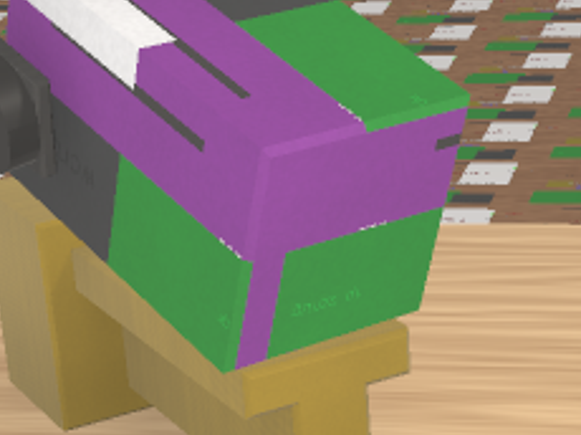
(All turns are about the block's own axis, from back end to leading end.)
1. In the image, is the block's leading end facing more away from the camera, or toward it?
Toward
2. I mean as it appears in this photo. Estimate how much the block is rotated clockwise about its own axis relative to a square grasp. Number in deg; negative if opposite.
+9
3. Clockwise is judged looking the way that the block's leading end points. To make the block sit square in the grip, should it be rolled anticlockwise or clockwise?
Clockwise
